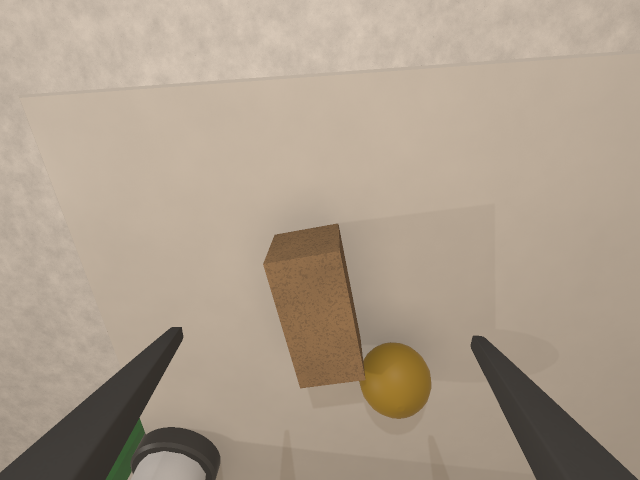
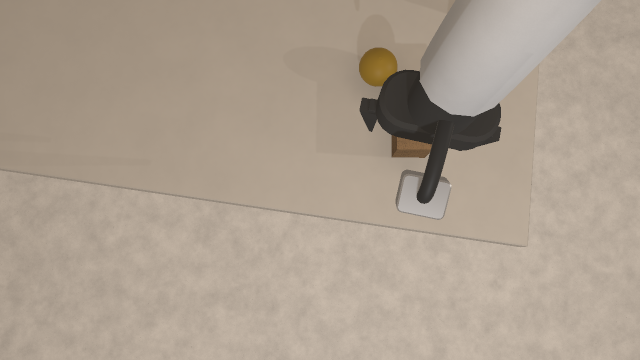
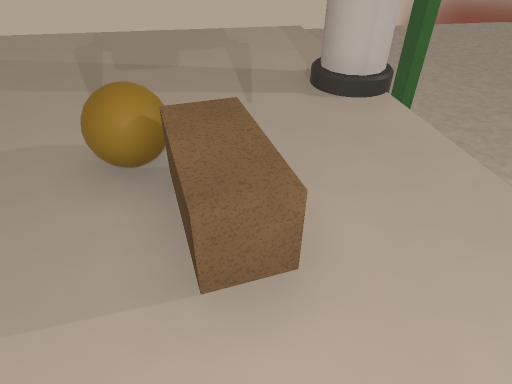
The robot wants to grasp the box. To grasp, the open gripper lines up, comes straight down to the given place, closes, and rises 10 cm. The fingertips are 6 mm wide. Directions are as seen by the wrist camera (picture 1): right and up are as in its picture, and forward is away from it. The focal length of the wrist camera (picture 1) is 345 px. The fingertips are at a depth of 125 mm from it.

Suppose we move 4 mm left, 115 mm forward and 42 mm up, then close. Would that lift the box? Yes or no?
No

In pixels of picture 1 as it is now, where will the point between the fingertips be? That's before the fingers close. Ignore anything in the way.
(317, 230)

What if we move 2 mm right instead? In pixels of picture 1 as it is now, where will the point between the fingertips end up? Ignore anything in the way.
(332, 336)

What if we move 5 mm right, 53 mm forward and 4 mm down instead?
(333, 316)

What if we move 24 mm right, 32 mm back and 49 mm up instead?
(416, 187)

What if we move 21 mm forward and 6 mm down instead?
(324, 337)
